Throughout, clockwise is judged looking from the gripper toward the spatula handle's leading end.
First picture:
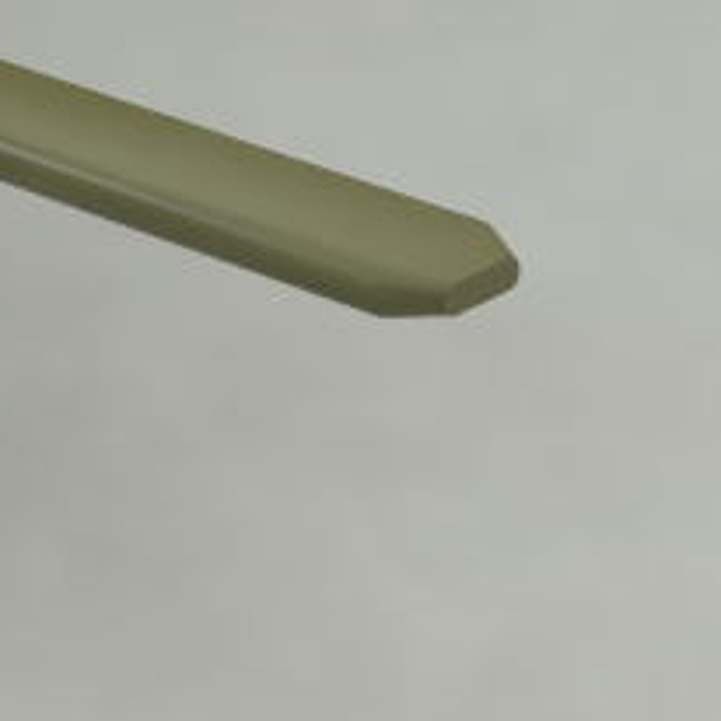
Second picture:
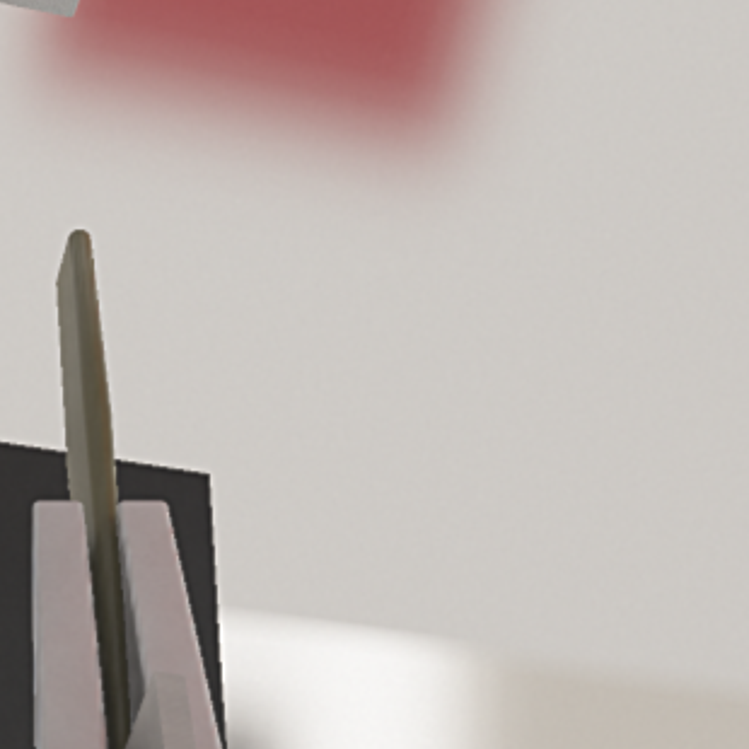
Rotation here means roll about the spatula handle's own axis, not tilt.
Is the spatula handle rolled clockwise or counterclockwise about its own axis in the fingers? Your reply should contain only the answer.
clockwise

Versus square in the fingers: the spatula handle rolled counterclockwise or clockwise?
clockwise
